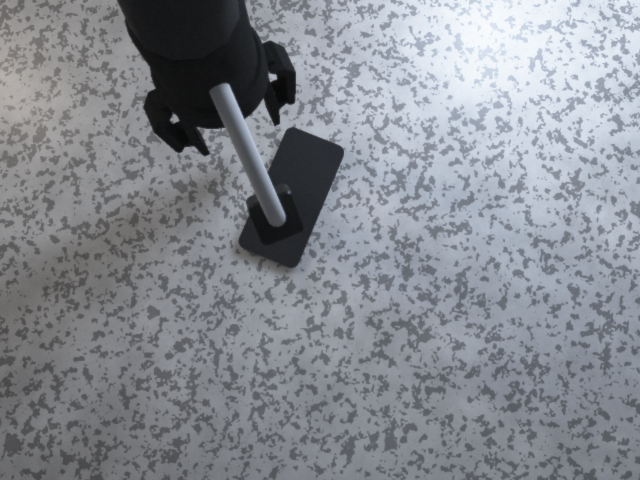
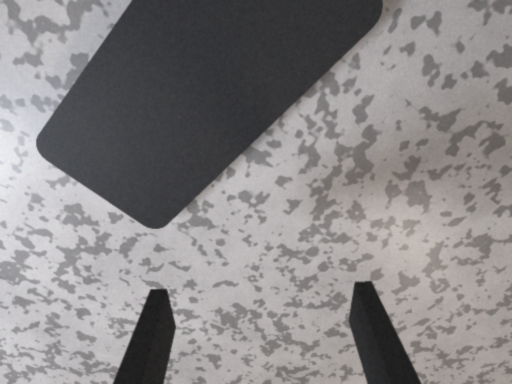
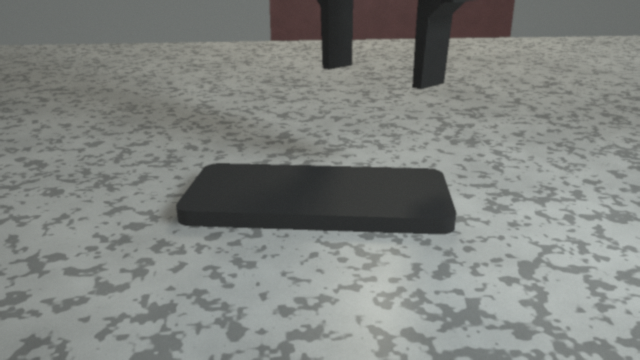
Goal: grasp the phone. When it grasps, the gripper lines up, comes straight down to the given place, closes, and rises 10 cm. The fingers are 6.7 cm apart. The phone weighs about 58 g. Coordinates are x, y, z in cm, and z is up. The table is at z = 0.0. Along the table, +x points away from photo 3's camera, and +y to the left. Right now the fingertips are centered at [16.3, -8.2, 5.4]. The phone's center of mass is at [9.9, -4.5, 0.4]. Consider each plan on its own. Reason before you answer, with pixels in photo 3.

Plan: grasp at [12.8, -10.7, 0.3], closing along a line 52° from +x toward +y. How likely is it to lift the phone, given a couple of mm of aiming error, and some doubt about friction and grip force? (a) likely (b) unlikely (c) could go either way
Open fingertips: [376, 163] and [480, 189]
Their height above the table: 0.3 cm
Way in: clear.
The fingers overlap it by 0.5 cm from their tips.
They meet a corner or a slope.
That's too steep for friction to hold.
Answer: b

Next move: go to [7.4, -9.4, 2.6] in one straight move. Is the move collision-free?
Path of the gripper's tip: [379, 75] to [421, 174]
Height above the table: 5.4 cm to 2.6 cm
Nothing is in the way.
Answer: Yes

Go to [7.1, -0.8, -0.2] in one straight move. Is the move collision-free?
Path of the gripper's tip: [379, 75] to [243, 230]
Height above the table: 5.4 cm to -0.2 cm
After 10.7 cm, a finger hits the phone at [212, 180].
Answer: No.

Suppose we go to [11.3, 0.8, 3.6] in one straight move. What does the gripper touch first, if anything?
Path of the gripper's tip: [379, 75] to [218, 129]
Height above the table: 5.4 cm to 3.6 cm
Nothing is in the way.
Answer: Nothing
